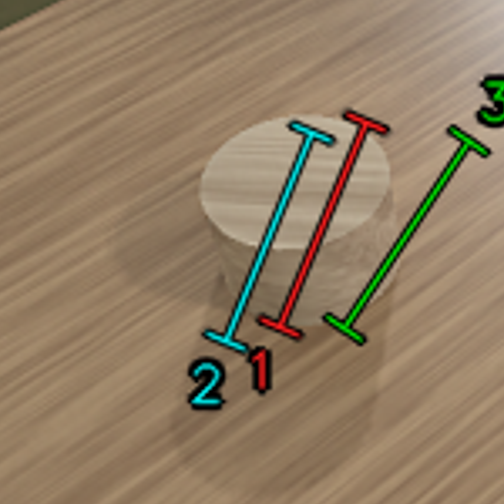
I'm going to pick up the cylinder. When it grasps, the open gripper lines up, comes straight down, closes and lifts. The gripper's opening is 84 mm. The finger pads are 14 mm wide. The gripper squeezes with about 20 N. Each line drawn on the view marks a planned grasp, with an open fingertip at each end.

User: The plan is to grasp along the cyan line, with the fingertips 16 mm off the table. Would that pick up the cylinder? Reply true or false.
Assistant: true
